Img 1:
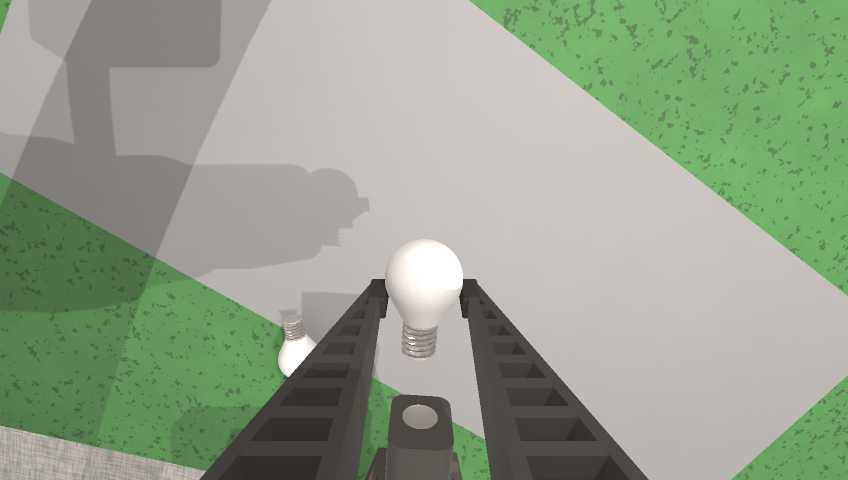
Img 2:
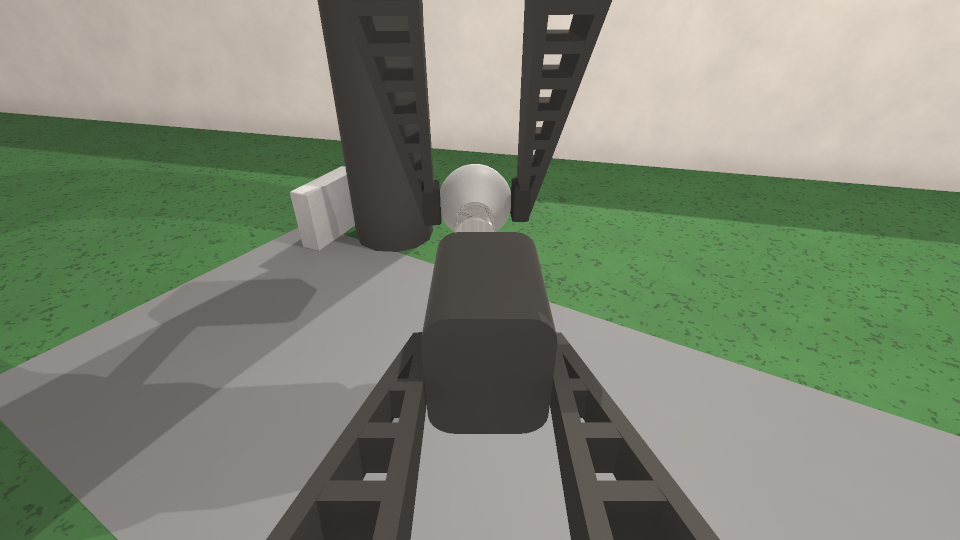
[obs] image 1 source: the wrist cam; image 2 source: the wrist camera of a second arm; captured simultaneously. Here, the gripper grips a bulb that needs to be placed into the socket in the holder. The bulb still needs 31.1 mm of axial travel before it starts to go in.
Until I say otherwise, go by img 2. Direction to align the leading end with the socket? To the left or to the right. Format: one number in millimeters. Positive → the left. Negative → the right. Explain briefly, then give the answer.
Leading end at [474, 236], socket at [484, 291]
Gap along the axis ≈ 31.1 mm
Pushed straight in, it lands at [473, 287]
Its miss has a component of 11.3 px to the left
Scale that way ≈ 3.58 px/mm
Offset = 11.3 / 3.58 = 3.2 mm
Final answer: -3.2

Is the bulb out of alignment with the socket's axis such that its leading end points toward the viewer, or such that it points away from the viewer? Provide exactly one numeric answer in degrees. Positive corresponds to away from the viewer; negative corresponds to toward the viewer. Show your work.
Leading end at [474, 236]
30 mm back along its center line: [475, 203]
If it were straight, that would be at [475, 202]
The difference has a component of 0.5 px away from the viewer
At about 2.33 px/mm, that's 0.5 / 2.33 = 0.2 mm
Its tail end leans asin(0.2 / 30) = 0° that way
Final answer: 0

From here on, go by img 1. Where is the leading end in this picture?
[418, 352]

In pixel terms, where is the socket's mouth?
[420, 416]

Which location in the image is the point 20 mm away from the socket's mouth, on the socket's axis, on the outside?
[423, 375]

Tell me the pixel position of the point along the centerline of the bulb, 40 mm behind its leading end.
[425, 256]

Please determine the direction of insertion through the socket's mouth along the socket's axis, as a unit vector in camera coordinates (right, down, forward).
[-0.08, 0.96, 0.27]

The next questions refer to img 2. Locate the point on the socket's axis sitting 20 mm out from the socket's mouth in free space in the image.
[484, 255]

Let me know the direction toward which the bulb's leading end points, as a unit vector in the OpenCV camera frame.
[0.01, 0.52, -0.86]

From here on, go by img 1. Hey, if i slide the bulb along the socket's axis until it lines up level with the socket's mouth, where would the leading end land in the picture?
[412, 417]
